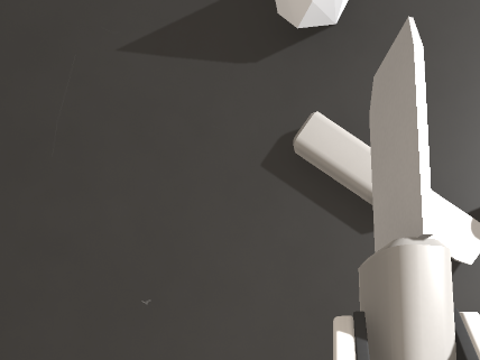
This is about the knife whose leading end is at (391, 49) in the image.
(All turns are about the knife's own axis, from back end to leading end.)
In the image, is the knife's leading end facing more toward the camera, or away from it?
away
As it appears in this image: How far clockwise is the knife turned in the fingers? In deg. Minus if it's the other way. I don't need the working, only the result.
19
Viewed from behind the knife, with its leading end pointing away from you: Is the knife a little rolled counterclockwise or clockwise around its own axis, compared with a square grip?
clockwise
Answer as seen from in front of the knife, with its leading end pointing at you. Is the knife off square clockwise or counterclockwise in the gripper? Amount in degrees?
19° counterclockwise
